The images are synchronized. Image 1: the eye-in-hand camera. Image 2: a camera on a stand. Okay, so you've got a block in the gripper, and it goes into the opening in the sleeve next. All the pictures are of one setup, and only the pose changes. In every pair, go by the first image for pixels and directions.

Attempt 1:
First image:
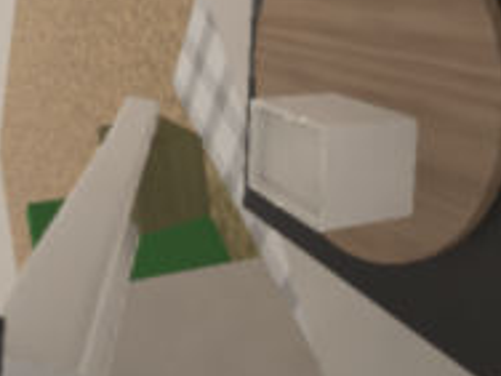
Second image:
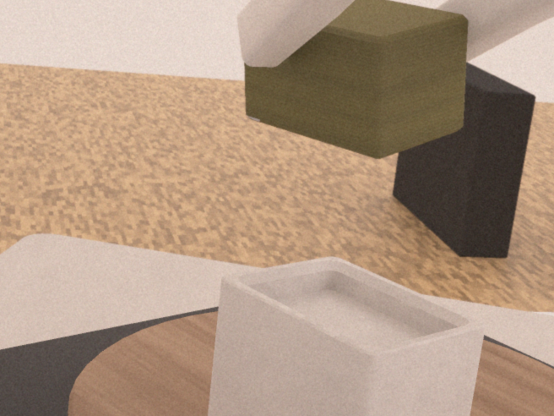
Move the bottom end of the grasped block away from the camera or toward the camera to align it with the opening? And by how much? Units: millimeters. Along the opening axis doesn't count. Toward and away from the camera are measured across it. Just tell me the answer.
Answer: toward, 6.2 mm
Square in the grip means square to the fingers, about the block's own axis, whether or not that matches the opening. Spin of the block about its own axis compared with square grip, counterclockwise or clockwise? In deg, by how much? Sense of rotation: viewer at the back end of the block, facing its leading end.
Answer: counterclockwise, 19°
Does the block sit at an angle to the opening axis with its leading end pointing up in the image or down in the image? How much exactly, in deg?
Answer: up, 9°

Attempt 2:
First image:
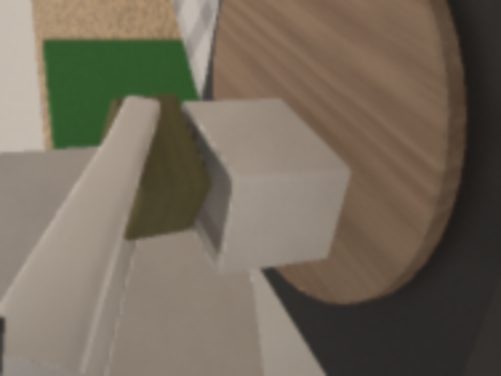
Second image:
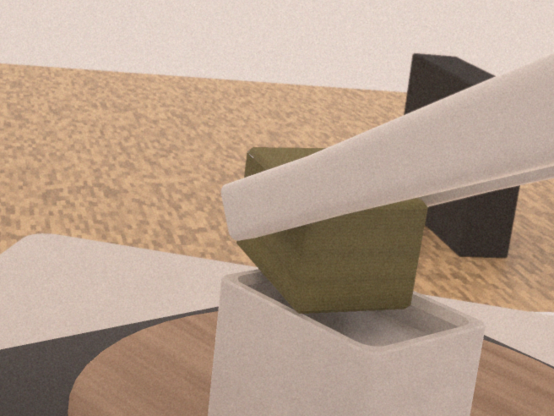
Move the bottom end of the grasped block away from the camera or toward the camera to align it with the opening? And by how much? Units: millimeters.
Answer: toward, 7.9 mm
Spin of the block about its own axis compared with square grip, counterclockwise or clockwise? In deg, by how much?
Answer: clockwise, 20°
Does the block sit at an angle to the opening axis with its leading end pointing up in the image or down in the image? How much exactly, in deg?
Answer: up, 3°

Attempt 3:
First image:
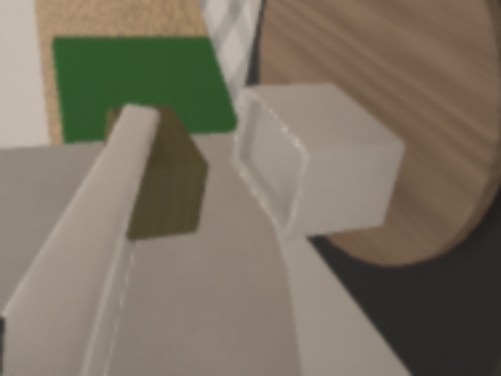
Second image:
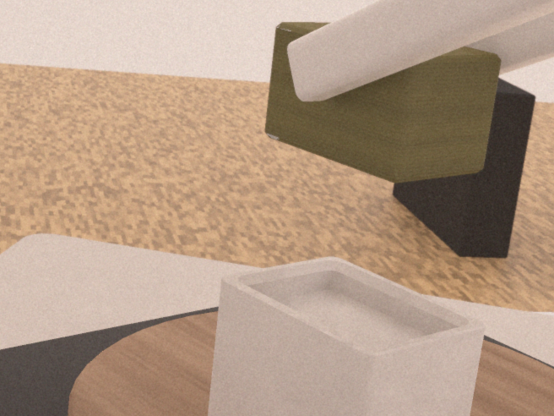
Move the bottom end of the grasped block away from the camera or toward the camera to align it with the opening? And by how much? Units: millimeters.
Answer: 0.0 mm
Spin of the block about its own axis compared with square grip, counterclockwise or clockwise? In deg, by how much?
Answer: 0°
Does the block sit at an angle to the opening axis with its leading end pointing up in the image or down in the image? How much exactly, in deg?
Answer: 0°
